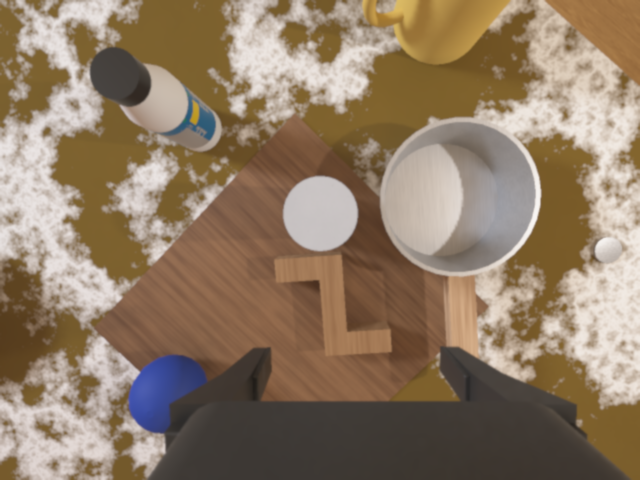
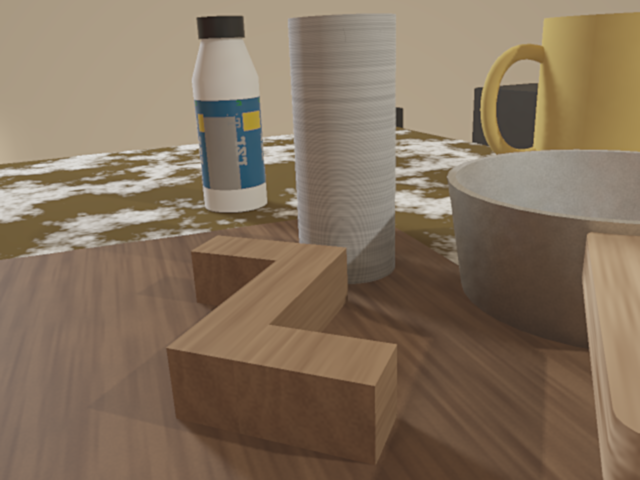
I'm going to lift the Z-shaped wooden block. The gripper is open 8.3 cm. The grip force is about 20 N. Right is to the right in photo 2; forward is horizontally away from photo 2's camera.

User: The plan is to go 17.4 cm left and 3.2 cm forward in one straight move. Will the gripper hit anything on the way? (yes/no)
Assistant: no
